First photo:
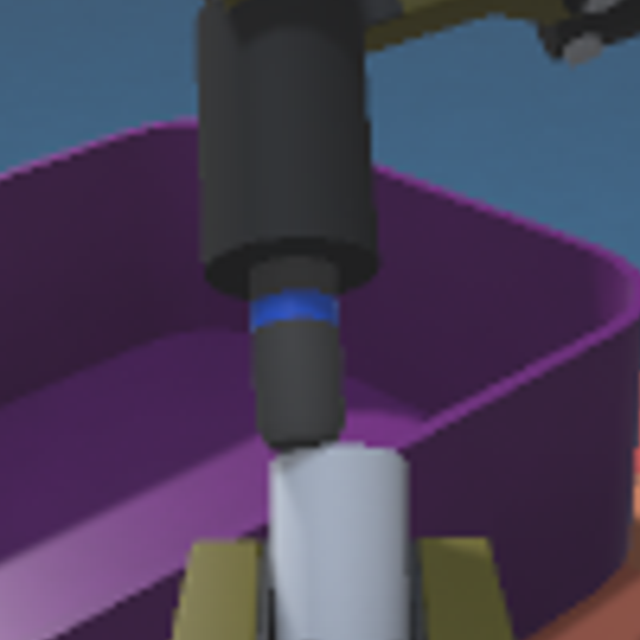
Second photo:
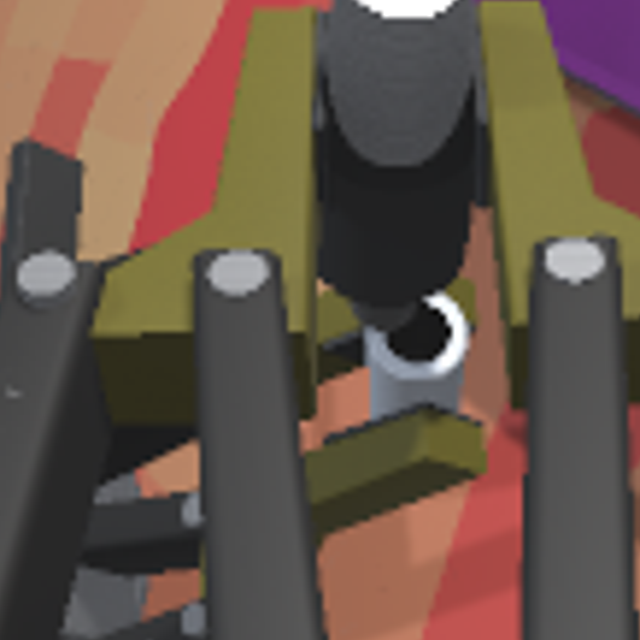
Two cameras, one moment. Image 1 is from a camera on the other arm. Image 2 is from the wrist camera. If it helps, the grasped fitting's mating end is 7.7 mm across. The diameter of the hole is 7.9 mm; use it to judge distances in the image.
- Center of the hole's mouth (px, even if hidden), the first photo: (338, 457)
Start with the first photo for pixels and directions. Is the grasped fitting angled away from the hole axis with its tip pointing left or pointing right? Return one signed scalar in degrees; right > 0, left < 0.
3
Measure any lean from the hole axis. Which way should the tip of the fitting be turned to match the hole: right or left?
Left
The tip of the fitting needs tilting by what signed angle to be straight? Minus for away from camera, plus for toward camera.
-2°
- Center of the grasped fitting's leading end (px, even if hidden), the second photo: (382, 308)
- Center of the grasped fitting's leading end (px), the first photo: (302, 445)
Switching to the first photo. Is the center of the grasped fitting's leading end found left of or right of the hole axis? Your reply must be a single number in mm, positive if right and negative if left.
-3.1
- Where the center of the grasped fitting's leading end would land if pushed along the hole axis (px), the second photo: (382, 309)
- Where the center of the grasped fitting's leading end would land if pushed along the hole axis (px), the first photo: (302, 449)
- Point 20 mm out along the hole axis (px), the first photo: (335, 242)
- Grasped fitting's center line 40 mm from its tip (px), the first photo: (279, 29)
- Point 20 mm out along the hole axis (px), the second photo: (420, 260)
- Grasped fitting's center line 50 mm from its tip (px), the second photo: (399, 66)
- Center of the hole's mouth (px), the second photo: (417, 332)
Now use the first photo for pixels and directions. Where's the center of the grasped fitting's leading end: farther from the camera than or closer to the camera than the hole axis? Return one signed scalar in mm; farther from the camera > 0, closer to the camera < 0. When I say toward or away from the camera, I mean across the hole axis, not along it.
-4.0
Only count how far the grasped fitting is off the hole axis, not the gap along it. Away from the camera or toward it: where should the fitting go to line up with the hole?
Away from it
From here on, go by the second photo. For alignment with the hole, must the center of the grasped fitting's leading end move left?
No
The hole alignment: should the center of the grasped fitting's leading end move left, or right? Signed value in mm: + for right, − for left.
4.1
